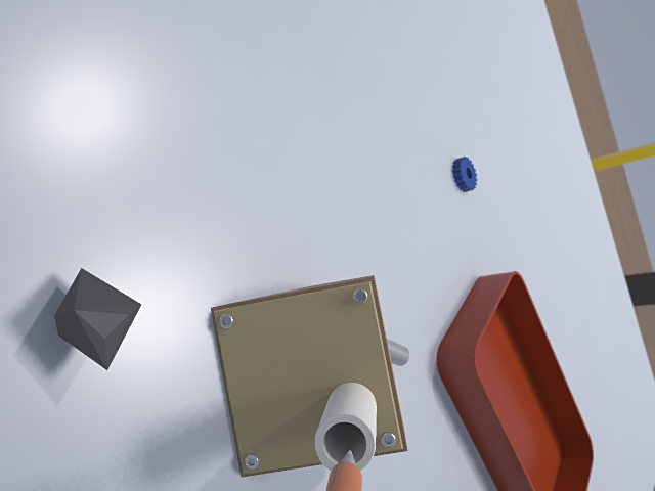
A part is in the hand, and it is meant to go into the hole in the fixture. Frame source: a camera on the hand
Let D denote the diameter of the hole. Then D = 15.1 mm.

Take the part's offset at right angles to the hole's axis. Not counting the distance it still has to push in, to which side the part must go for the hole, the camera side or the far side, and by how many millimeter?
To the camera side, 1.1 mm.

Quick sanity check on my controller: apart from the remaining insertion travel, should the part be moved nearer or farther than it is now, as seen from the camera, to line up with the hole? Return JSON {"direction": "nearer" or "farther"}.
{"direction": "nearer"}
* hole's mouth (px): (344, 444)
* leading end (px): (349, 451)
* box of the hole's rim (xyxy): [323, 422, 366, 466]
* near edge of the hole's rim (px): (348, 422)
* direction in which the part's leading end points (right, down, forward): [0.10, 0.03, 0.99]
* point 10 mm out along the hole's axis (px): (342, 454)
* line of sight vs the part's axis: 19.8°
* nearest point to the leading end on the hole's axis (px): (344, 447)
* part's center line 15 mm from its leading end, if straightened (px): (347, 469)
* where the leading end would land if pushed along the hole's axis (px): (350, 448)
